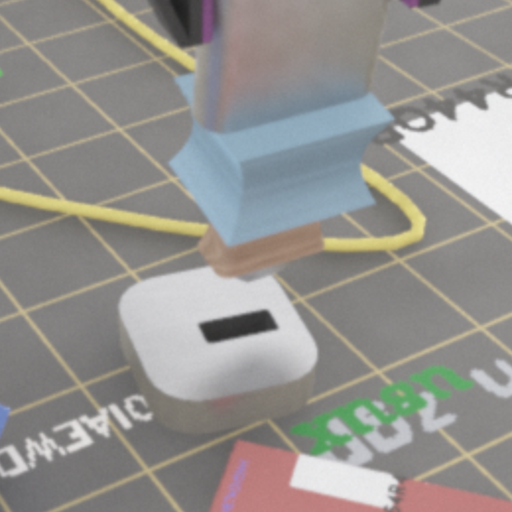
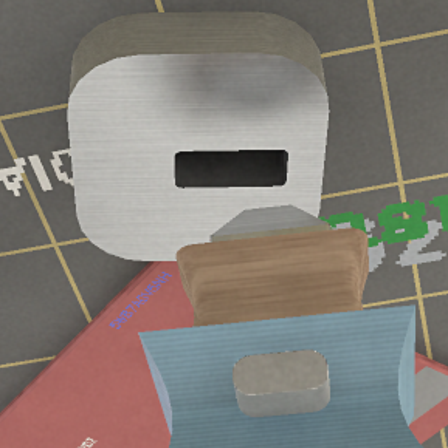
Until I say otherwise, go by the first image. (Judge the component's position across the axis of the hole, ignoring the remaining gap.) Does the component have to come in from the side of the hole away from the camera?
Yes
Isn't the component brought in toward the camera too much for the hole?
No
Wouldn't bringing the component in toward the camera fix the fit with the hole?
Yes
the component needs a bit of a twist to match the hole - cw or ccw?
cw
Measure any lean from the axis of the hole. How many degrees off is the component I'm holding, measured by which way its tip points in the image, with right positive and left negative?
-3°
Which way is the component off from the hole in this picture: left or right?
right
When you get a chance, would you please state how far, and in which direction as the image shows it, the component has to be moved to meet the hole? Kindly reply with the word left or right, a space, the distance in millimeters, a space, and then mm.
left 3.3 mm
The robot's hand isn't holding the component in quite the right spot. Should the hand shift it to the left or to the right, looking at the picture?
It should shift it to the left.
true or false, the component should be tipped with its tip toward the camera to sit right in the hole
true
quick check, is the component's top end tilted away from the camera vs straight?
no
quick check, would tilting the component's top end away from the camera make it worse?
no
